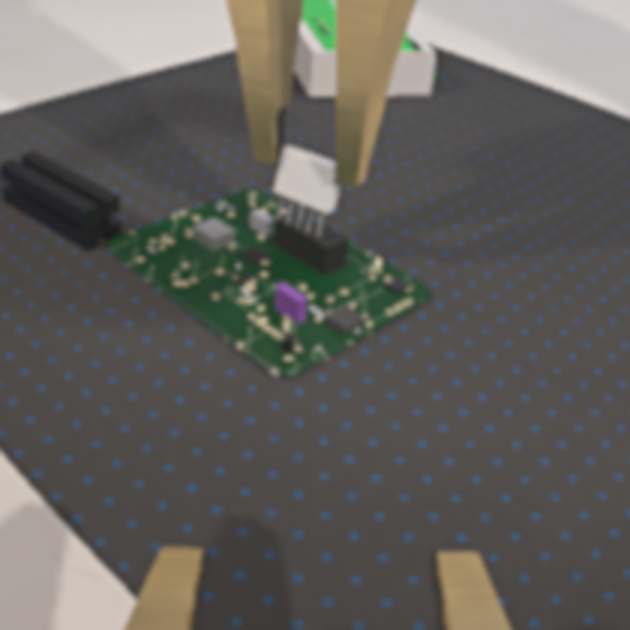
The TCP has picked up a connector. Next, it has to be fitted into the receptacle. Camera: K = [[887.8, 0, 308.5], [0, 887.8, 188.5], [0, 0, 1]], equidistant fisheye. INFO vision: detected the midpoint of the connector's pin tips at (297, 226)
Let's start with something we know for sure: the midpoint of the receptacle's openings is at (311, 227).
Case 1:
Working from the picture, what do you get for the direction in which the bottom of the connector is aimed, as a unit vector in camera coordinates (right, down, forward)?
[-0.21, 0.89, 0.40]

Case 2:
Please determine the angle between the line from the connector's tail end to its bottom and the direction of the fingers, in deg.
9°

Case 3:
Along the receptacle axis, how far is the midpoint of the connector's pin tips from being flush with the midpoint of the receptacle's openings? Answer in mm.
2.5 mm

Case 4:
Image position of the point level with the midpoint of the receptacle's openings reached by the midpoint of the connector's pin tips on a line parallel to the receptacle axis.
(297, 233)

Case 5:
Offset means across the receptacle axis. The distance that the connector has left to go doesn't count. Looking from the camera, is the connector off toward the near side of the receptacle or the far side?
Near side

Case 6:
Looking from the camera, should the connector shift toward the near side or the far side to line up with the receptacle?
Far side

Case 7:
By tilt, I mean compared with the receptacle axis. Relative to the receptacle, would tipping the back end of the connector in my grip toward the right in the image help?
No

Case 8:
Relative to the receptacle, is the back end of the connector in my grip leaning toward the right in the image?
Yes

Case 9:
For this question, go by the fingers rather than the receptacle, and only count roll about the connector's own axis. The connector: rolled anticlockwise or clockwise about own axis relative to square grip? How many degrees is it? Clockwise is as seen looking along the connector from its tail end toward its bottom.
Unclear from this view: somewhere between 12° clockwise and 17° anticlockwise. A closer look or another angle would help.

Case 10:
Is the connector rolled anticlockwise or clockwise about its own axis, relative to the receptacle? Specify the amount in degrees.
Unclear from this view: probably between 2° anticlockwise and 31° anticlockwise. A closer look or another angle would help.
